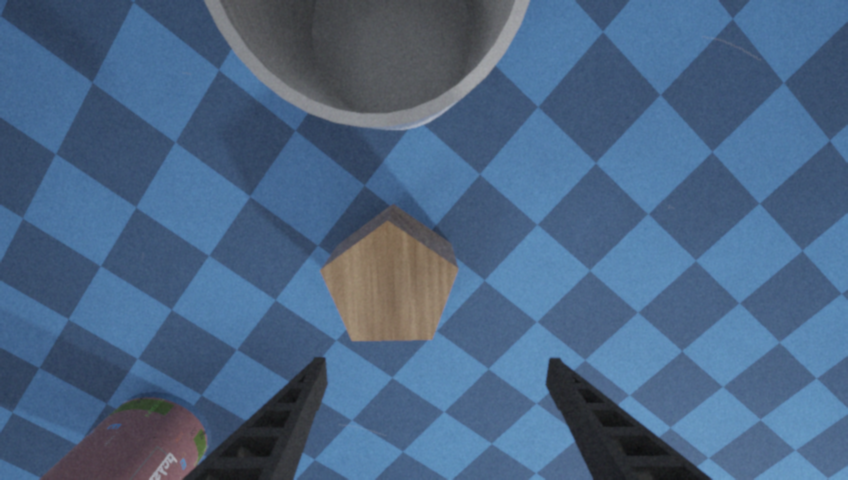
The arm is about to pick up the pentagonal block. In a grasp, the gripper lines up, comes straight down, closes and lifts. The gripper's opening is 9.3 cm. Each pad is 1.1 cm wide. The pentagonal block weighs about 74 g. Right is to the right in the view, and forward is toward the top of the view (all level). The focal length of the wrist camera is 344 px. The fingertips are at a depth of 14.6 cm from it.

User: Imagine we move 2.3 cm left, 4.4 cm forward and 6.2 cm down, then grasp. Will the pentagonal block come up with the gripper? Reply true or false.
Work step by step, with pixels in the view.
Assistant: Open fingertips: (306, 231) and (474, 233)
Their height above the table: 1.3 cm
Way in: clear.
The fingers overlap it by 2.7 cm from their tips.
They meet a corner or a slope.
That's too steep for friction to hold.
Answer: false

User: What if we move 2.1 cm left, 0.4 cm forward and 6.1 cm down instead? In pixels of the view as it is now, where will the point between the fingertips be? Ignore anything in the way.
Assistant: (396, 297)

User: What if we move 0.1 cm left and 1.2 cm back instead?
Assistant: (434, 393)
